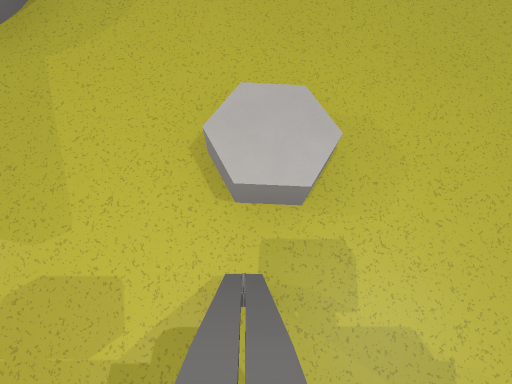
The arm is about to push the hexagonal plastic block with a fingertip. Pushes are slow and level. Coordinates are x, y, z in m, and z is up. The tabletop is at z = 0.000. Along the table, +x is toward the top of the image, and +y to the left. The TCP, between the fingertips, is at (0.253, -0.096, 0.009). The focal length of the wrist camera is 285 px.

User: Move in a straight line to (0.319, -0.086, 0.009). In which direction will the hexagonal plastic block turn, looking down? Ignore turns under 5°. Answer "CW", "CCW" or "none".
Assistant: CW
